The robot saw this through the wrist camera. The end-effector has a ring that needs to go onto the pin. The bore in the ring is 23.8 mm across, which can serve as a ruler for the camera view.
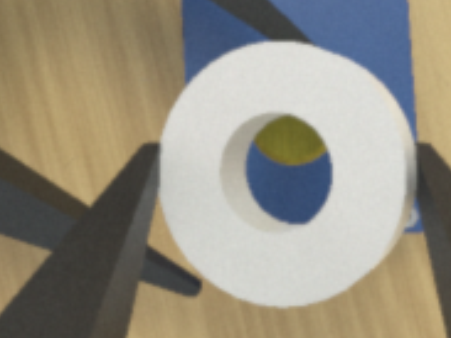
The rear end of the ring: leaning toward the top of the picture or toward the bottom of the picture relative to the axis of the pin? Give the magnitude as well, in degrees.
up, 3°
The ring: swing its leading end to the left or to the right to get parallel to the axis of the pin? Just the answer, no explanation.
left
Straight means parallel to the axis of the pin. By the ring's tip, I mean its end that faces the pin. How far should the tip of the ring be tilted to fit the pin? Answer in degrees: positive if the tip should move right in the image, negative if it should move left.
-18°
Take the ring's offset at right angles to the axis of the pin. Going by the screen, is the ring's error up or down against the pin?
The error is down on the screen.
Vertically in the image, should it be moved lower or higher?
Higher
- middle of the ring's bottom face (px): [296, 168]
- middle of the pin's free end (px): [293, 119]
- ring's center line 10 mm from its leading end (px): [281, 171]
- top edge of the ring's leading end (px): [298, 48]
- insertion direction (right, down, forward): [0.00, 0.04, 1.00]
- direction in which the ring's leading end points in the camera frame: [0.32, 0.08, 0.95]
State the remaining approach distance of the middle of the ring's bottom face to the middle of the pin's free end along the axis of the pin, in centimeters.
Can't tell exactly when looking along the axis: roughly 0.50 to 2.40 cm. A side view would settle it.
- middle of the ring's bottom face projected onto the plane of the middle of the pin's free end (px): [296, 165]
